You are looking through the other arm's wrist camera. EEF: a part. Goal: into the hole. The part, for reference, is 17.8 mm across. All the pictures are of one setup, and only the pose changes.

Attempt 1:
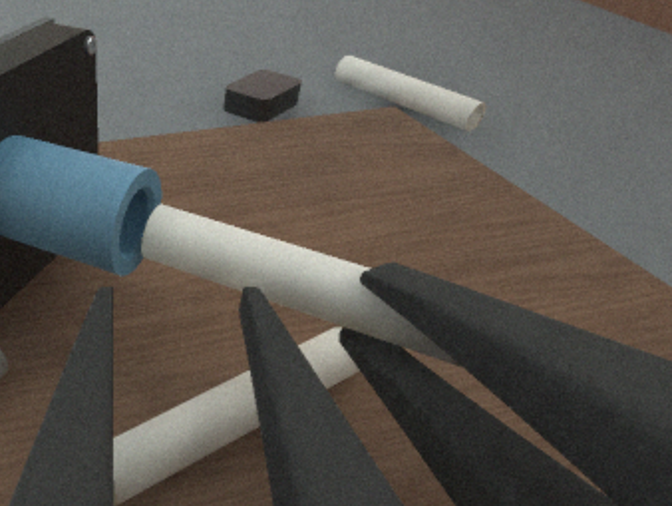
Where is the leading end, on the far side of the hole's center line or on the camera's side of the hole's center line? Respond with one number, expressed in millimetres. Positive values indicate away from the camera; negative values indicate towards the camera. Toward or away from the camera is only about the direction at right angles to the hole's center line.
7.2
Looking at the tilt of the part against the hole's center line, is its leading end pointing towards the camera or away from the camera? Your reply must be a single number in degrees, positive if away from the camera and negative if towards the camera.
-1

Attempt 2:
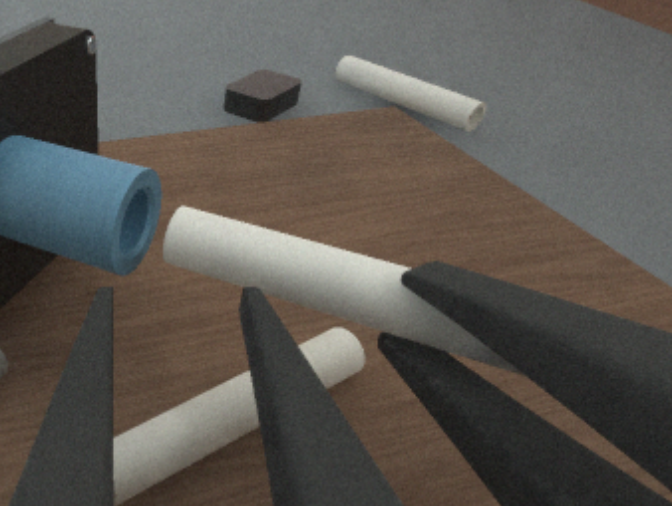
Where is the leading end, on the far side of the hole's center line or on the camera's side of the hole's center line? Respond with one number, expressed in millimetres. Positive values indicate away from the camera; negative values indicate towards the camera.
0.0
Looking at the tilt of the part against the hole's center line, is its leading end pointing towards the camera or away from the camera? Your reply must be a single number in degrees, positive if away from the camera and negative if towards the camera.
0

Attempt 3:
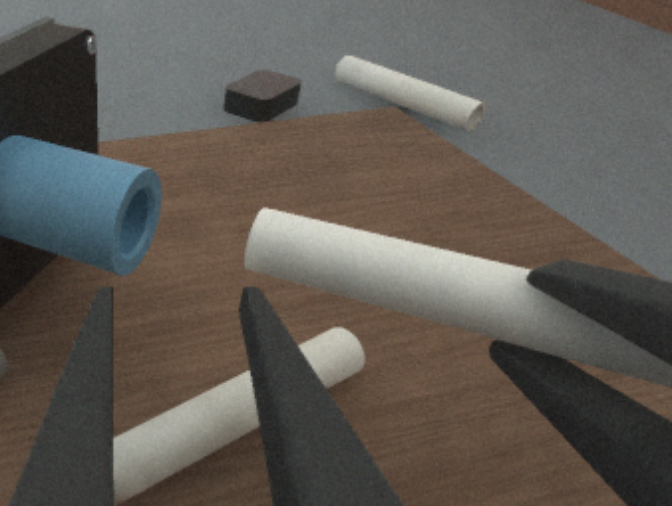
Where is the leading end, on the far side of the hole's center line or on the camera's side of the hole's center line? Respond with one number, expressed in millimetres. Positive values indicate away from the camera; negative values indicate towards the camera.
-3.1
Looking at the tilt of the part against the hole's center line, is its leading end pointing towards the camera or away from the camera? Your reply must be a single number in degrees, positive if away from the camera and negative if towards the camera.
2

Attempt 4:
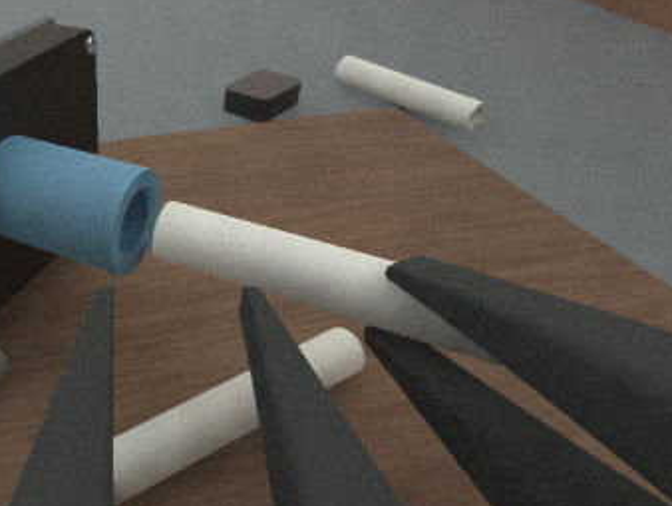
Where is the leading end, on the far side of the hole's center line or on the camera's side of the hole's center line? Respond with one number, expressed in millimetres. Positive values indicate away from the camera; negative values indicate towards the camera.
0.4
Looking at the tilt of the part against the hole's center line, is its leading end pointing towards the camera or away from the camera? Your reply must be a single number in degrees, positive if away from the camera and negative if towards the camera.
0

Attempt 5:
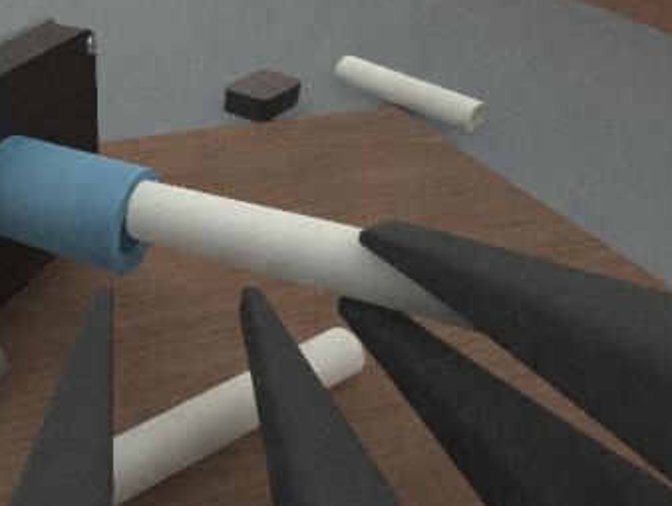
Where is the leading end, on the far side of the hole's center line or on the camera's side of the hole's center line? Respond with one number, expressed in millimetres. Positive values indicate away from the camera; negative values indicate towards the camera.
-2.5
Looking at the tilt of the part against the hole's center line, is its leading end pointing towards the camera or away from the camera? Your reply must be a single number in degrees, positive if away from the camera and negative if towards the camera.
4

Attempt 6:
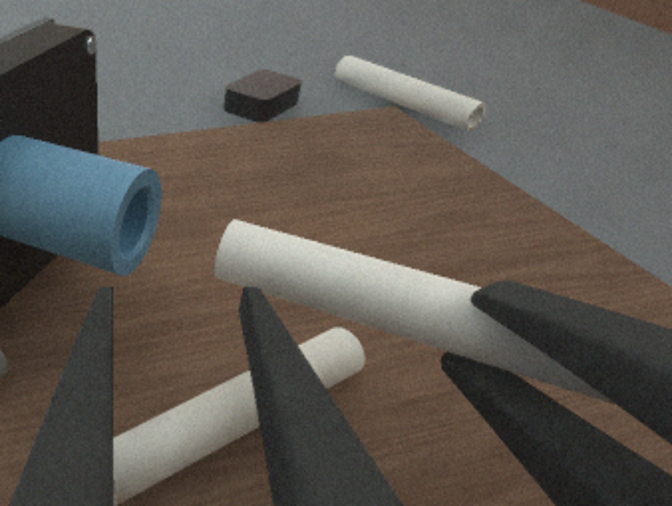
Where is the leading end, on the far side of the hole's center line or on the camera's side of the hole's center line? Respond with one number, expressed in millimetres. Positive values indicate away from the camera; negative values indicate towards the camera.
0.7
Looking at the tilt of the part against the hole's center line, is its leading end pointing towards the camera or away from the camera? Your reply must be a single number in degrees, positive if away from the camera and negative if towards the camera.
0

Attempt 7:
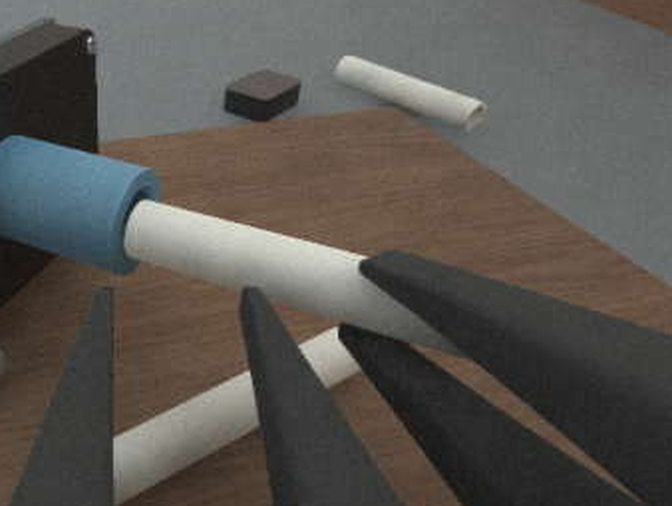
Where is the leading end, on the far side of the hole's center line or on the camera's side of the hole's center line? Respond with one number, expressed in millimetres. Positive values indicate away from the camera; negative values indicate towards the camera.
-5.1
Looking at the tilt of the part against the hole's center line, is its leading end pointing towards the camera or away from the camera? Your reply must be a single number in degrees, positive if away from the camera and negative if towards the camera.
2

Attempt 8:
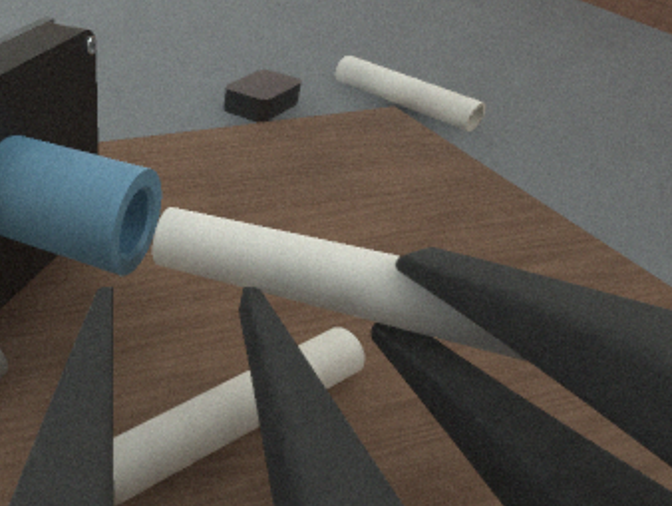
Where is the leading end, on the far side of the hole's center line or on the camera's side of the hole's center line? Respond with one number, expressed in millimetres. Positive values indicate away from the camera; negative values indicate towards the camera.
-2.0
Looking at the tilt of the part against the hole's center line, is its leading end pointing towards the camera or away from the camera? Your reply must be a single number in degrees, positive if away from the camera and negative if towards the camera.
2
